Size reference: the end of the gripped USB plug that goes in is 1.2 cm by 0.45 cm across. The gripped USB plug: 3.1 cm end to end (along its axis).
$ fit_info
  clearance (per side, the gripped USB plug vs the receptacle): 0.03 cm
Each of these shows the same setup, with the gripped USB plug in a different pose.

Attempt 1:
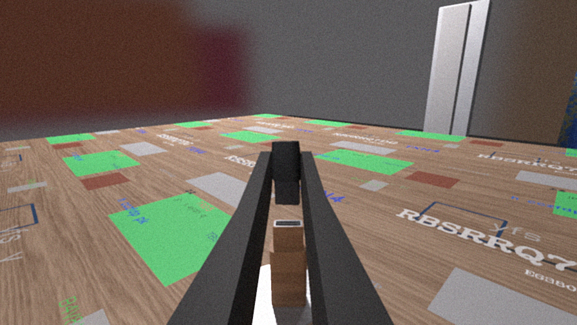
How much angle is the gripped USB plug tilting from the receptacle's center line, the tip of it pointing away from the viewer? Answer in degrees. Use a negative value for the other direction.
-8
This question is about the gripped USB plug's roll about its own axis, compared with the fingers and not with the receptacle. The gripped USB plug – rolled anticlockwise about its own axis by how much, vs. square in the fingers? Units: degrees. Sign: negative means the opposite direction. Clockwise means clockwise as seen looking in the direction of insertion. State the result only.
-13
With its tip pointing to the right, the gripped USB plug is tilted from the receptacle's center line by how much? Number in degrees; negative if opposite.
2
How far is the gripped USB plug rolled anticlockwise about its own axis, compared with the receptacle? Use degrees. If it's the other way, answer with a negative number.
-13
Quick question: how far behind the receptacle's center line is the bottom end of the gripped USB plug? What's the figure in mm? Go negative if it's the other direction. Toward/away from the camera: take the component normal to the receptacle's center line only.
-0.1
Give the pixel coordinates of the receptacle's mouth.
x=288, y=223
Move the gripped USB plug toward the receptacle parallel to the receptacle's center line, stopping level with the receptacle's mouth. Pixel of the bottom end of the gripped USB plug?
x=288, y=223
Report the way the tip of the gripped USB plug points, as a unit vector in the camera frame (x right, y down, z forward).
[0.04, 0.99, 0.15]
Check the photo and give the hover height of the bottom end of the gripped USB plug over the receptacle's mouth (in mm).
10.7 mm

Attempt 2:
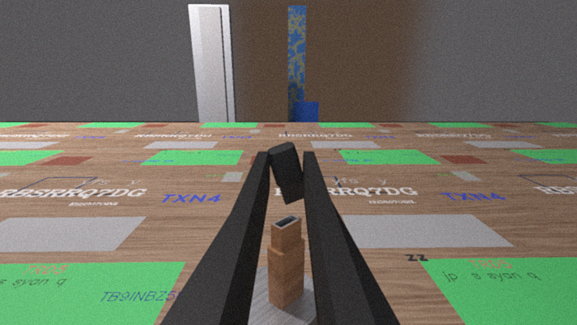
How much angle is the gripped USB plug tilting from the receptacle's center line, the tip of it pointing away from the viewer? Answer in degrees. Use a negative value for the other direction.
14
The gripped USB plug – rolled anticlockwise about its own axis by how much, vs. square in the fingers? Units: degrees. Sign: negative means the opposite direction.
17
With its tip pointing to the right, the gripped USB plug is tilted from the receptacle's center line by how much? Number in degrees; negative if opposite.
14
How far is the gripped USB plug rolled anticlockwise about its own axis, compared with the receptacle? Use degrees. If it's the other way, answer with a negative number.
-31
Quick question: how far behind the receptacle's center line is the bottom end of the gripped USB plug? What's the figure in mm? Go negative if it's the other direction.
6.9
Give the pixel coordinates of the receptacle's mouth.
x=286, y=221
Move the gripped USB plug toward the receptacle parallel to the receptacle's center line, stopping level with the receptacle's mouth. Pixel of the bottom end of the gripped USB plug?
x=295, y=214
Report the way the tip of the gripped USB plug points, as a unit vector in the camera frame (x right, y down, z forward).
[0.23, 0.83, 0.51]
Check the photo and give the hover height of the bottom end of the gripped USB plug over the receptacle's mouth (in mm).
9.2 mm

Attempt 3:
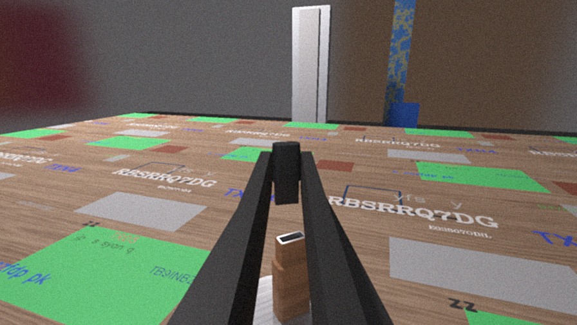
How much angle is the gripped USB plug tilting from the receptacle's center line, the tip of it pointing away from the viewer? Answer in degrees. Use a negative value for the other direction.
0
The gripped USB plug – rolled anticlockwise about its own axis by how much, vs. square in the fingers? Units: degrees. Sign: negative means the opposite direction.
11
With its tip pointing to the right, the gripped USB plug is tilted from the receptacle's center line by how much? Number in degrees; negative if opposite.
0
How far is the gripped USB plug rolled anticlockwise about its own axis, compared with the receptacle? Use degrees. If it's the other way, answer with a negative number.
-16
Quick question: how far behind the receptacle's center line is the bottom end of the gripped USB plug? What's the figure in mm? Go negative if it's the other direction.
5.4
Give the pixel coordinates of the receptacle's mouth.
x=291, y=237
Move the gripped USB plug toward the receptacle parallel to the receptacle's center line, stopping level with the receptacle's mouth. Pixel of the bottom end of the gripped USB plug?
x=286, y=231
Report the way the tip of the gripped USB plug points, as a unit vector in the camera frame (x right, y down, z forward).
[0.00, 0.95, 0.31]
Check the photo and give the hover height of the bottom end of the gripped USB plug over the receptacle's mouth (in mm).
16.6 mm

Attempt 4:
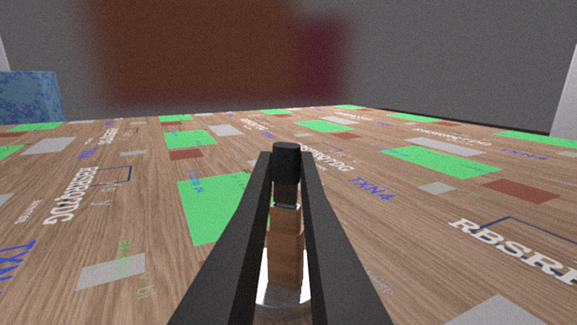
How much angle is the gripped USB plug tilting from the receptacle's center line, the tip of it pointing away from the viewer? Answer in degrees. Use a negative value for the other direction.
6
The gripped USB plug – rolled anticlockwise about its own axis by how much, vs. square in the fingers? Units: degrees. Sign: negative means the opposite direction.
-12
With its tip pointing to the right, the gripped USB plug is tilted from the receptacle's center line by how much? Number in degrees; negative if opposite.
-1
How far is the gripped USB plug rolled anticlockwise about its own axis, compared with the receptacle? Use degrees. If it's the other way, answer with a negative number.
7
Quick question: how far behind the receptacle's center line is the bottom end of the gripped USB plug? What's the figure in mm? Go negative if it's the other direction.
0.0
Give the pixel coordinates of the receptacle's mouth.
x=285, y=205
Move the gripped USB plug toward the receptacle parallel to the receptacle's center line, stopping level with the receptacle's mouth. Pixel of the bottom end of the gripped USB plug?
x=285, y=205
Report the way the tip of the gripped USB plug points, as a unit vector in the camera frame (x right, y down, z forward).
[-0.03, 0.91, 0.41]
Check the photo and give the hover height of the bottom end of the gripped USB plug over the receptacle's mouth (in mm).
2.2 mm

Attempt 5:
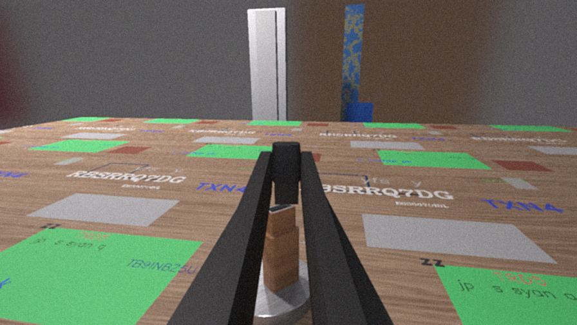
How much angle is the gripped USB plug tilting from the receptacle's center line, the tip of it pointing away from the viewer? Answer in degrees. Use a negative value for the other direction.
1
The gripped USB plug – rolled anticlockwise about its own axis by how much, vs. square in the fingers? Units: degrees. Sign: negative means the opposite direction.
3
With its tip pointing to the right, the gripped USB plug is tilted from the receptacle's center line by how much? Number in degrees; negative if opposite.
0
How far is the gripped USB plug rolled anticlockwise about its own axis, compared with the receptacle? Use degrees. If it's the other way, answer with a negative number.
-32
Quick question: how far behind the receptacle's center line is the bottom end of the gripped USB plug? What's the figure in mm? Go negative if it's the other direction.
-4.7
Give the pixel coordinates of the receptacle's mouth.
x=279, y=207
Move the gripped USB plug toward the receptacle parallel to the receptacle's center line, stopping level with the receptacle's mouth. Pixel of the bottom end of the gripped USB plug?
x=286, y=211
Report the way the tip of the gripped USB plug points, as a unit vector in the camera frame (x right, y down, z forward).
[0.00, 0.95, 0.31]
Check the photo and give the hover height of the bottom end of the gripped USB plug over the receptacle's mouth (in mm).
4.8 mm

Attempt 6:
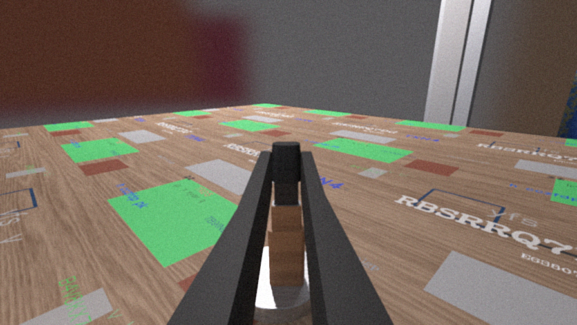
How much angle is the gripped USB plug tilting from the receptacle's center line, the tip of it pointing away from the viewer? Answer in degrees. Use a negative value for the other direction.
0
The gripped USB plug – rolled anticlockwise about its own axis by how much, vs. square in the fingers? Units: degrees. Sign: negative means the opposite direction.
0
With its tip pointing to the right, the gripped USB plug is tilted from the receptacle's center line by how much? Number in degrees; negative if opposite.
0
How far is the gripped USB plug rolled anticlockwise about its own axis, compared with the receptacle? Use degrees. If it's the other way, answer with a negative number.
0
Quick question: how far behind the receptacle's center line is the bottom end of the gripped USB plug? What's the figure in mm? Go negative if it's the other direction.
0.0
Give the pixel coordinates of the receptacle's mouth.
x=286, y=203
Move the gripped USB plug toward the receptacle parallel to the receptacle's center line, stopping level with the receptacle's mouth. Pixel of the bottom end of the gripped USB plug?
x=286, y=203
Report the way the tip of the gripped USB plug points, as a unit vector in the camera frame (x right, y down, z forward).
[0.00, 0.95, 0.31]
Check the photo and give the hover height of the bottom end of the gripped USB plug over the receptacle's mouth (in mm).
0.1 mm

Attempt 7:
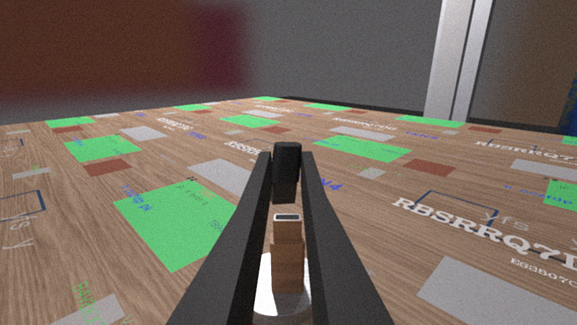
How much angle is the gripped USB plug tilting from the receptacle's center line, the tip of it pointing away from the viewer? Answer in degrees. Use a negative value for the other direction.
0
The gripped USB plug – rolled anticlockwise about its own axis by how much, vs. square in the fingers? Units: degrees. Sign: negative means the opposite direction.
17
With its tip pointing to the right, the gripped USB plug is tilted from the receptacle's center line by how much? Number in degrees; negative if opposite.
-5
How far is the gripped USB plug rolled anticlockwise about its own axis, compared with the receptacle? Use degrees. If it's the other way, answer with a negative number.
17
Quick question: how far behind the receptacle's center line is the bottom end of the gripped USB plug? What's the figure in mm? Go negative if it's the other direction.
-3.6
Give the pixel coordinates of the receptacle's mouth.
x=287, y=217
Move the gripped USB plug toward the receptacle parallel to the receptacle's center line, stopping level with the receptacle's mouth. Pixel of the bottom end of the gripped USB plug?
x=282, y=220
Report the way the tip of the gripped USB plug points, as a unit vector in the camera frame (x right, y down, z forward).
[-0.09, 0.93, 0.35]
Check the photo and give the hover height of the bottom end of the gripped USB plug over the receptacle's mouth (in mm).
11.0 mm

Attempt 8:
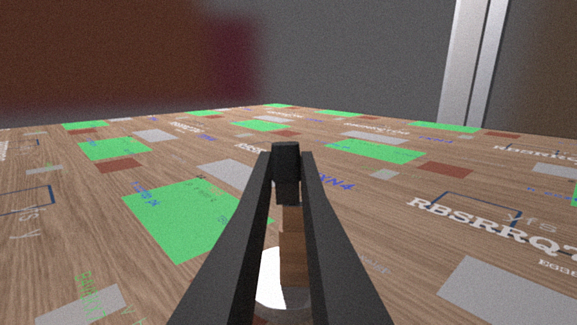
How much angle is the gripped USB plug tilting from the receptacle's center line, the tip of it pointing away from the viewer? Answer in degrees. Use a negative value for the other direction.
0
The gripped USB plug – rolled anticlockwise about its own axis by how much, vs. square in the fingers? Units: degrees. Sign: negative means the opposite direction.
0
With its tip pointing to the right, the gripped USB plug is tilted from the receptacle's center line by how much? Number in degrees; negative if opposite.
2
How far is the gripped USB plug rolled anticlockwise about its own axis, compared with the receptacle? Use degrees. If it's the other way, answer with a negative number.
2
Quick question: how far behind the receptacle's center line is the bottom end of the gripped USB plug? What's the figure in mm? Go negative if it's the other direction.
0.2
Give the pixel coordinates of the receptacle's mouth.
x=297, y=203
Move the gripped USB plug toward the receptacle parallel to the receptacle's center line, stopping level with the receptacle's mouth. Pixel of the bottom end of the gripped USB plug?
x=288, y=203
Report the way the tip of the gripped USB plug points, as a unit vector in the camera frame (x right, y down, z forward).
[0.04, 0.95, 0.31]
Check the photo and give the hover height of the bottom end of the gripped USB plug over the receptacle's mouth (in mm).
0.4 mm
